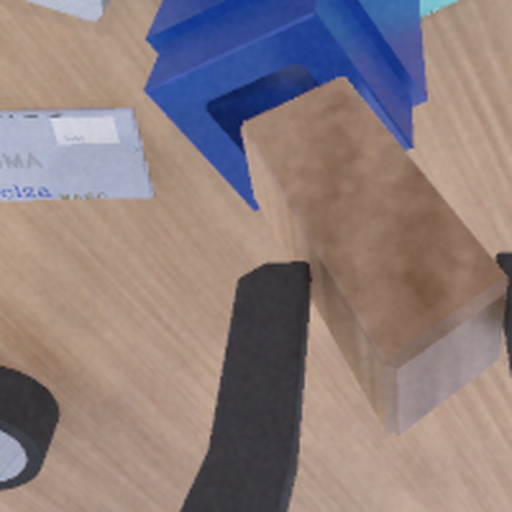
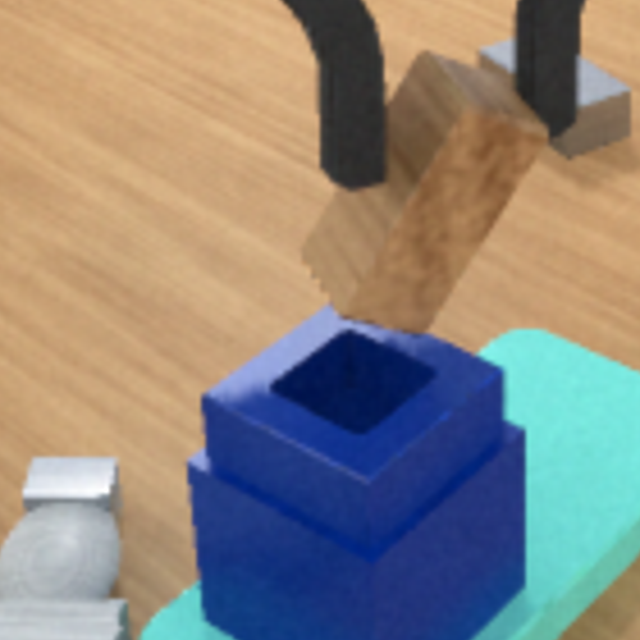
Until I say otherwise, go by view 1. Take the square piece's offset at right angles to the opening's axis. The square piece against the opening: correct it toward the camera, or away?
away

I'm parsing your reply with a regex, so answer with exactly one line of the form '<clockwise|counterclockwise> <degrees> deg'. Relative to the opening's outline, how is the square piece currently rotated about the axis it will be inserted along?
clockwise 26 deg

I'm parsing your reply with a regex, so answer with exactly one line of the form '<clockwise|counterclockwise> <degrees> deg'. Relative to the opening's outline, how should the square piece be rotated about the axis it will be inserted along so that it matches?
counterclockwise 26 deg

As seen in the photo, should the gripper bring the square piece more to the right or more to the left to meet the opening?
It should bring it more to the left.

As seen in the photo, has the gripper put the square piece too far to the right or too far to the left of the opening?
It has put it too far to the right.

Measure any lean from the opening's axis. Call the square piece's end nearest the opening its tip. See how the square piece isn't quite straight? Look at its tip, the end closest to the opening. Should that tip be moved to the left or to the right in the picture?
Right

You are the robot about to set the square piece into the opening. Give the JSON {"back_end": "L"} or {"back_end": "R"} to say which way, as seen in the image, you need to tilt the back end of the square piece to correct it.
{"back_end": "L"}

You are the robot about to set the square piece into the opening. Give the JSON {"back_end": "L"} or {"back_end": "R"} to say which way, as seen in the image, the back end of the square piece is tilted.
{"back_end": "R"}
